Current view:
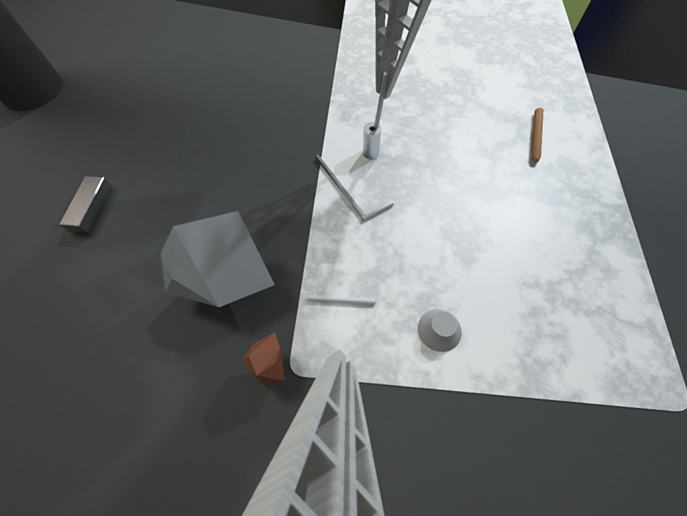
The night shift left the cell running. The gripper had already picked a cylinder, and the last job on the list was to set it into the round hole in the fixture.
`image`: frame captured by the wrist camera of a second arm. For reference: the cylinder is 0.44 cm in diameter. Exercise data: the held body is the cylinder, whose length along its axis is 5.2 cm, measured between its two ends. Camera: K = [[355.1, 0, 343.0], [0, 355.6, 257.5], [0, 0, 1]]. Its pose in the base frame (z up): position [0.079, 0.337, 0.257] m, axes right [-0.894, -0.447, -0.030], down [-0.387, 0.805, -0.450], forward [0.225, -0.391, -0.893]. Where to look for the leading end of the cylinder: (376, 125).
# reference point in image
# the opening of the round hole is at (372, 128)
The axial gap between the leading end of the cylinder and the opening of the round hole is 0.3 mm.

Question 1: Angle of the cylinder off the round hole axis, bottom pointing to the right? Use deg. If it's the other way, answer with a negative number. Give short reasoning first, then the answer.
Bottom at (376, 125)
30 mm back along its center line: (381, 97)
If it were straight, that would be at (378, 95)
The difference has a component of 3.3 px to the right
At about 1.25 px/mm, that's 3.3 / 1.25 = 2.6 mm
Its tail end leans asin(2.6 / 30) = 5° that way, so its bottom points to the left
So: -5

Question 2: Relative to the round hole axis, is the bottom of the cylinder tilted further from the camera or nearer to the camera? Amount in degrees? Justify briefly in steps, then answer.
If it were straight, the cylinder would be seen about 47° from end-on
It's seen about 45° from end-on
Its tail end leans 47 - 45 = 2° nearer to the camera, so its bottom points further from the camera
So: further, 2°

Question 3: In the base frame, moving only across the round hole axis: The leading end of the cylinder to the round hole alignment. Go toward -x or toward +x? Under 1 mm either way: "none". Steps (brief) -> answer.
Move to the right ≈ -3.4 mm, along [-0.93, -0.37, 0.00]
Move further from the camera ≈ -3.6 mm, along [0.37, -0.93, 0.00]
x: -3.4 × -0.93 + -3.6 × 0.37 = 1.8 mm
So: +x

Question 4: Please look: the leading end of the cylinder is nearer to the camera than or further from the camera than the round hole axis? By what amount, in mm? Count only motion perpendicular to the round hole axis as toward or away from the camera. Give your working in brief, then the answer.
Bottom at (376, 125), round hole at (372, 128)
Gap along the axis ≈ 0.3 mm
Pushed straight in, it lands at (376, 125)
Its miss has a component of 3.0 px further from the camera
Scale that way ≈ 0.83 px/mm
Offset = 3.0 / 0.83 = 3.6 mm
So: further, 3.6 mm

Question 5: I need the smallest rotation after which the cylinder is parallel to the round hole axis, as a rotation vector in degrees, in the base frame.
[1, 6, 0]

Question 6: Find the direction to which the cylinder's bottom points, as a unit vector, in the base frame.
[0.10, -0.01, -1.00]

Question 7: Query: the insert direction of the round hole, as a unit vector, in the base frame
[0.00, 0.00, -1.00]
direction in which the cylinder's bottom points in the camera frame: [-0.05, 0.40, 0.91]
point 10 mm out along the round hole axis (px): (373, 119)
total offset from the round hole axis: 5.0 mm
